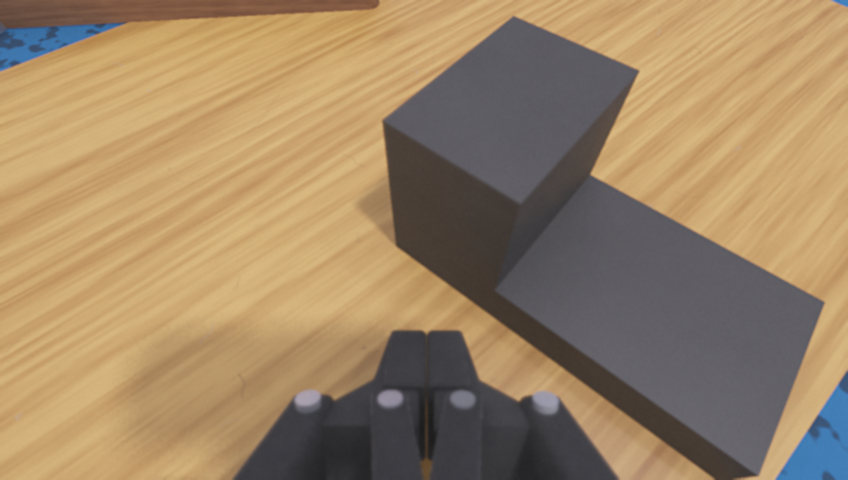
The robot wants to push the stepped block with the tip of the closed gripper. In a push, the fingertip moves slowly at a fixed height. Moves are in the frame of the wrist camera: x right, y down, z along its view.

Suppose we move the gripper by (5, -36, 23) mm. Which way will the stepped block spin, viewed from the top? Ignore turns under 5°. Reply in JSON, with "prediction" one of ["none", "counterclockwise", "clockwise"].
{"prediction": "clockwise"}

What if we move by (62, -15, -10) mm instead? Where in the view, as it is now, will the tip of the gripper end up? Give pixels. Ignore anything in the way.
(695, 309)

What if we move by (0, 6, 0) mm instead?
(426, 386)

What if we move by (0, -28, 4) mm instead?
(426, 251)
